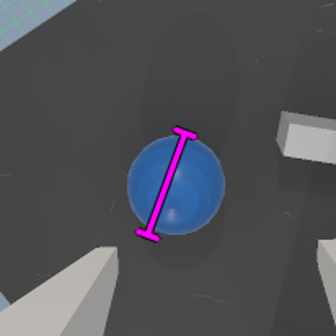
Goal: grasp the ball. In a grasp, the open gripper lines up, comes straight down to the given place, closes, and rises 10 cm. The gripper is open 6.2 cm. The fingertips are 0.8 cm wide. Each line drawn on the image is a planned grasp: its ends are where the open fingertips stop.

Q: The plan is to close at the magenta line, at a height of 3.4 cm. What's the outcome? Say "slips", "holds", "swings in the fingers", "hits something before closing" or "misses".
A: holds
